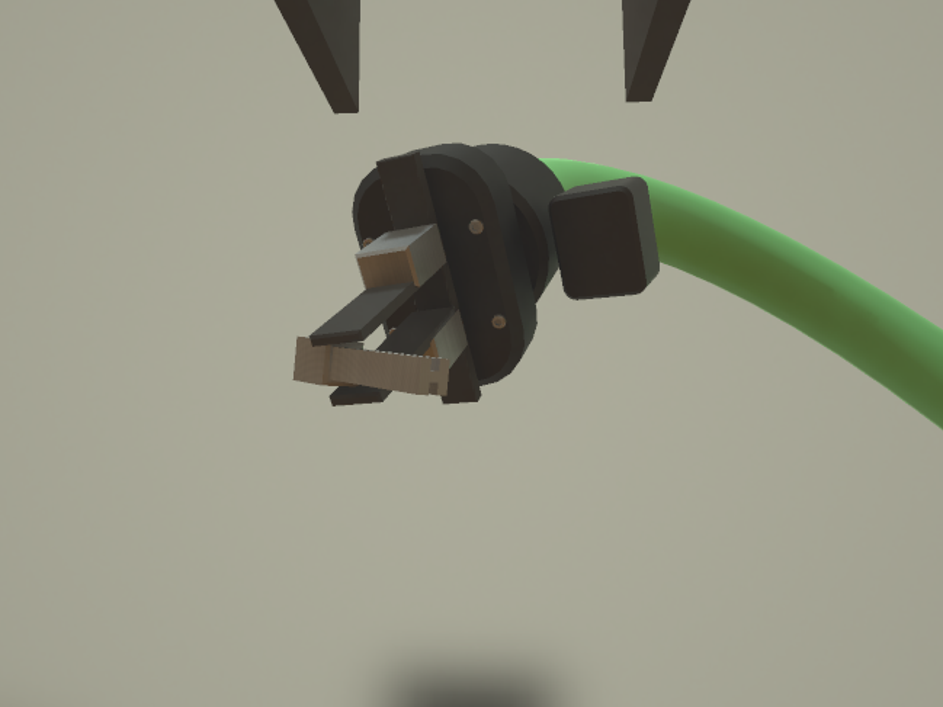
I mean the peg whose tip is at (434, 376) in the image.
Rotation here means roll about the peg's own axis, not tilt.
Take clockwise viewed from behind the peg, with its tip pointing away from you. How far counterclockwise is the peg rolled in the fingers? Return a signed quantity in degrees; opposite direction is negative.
28

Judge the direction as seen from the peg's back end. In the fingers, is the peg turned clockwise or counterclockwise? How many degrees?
counterclockwise, 28 degrees

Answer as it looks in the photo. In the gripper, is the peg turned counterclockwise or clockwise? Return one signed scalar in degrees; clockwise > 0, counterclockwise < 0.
28

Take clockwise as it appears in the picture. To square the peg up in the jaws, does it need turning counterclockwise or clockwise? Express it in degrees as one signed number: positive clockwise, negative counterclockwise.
-28
